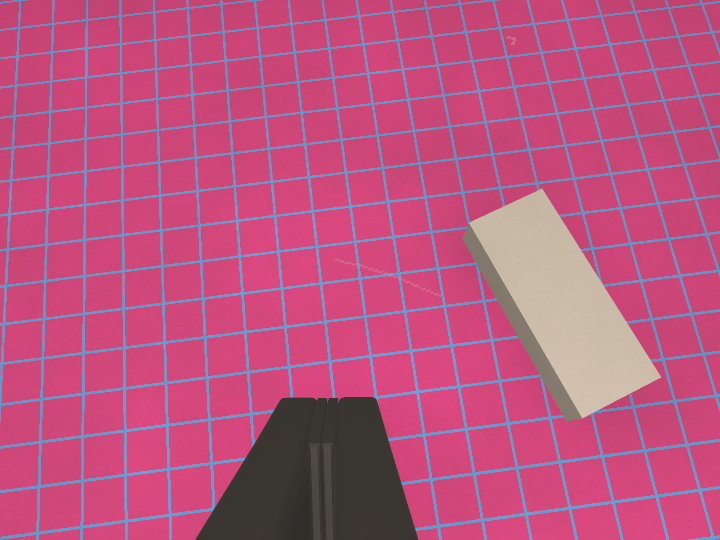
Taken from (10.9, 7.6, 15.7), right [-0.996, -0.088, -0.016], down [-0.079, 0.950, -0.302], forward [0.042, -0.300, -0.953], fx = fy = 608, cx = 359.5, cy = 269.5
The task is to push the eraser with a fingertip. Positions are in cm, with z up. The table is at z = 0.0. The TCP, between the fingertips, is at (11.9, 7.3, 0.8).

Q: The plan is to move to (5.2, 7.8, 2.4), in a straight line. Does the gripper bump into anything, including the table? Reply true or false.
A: false
